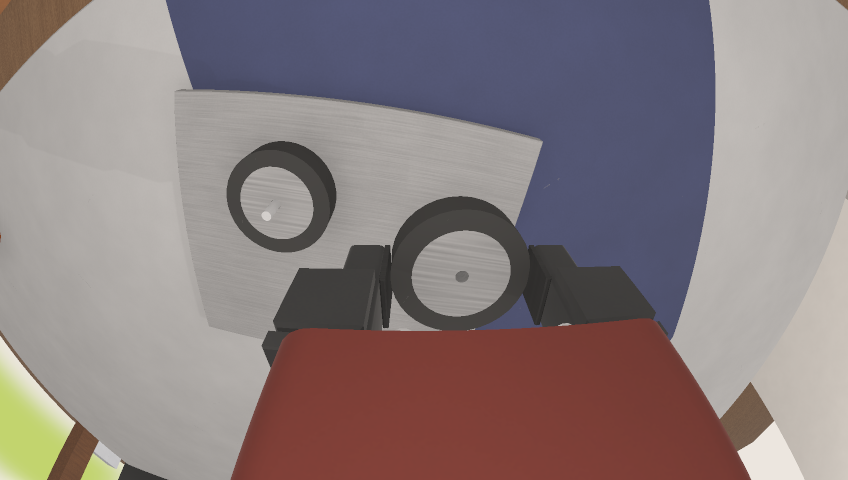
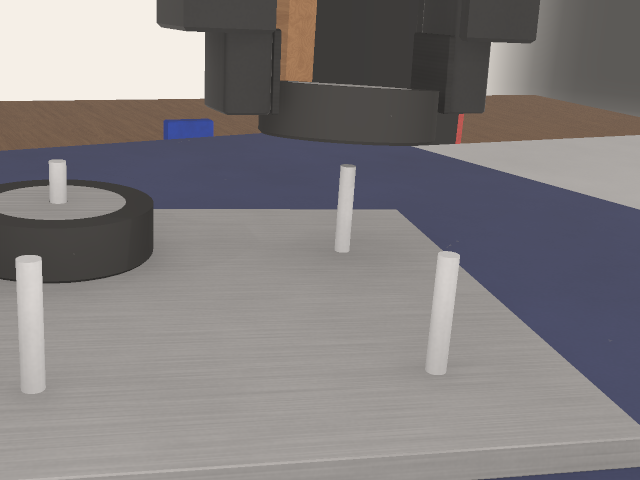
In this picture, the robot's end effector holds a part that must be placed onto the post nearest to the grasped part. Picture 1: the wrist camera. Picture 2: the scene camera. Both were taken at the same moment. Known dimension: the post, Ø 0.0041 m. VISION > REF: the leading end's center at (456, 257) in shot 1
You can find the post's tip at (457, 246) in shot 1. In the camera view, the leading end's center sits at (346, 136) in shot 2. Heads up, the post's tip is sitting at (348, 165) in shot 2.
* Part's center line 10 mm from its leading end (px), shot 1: (460, 271)
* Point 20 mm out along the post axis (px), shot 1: (463, 278)
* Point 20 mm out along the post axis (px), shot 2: (354, 91)
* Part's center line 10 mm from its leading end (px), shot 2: (348, 98)
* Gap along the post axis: 7.8 mm
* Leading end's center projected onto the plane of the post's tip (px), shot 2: (344, 165)
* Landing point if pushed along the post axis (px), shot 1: (454, 245)

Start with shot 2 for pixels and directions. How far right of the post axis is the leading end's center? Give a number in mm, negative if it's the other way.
-1.1

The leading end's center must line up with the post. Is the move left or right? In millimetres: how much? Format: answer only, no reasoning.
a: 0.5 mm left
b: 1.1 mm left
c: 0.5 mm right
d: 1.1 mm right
d

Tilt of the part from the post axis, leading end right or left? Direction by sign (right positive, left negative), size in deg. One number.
1

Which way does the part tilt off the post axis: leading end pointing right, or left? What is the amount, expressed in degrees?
Right, 1 degree

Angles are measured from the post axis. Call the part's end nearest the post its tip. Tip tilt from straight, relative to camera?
6° toward the camera.

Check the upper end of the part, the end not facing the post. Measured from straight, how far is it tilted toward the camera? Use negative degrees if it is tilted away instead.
-6°

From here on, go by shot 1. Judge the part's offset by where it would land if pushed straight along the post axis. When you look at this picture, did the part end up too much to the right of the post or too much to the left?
left

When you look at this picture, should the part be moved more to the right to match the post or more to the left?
right
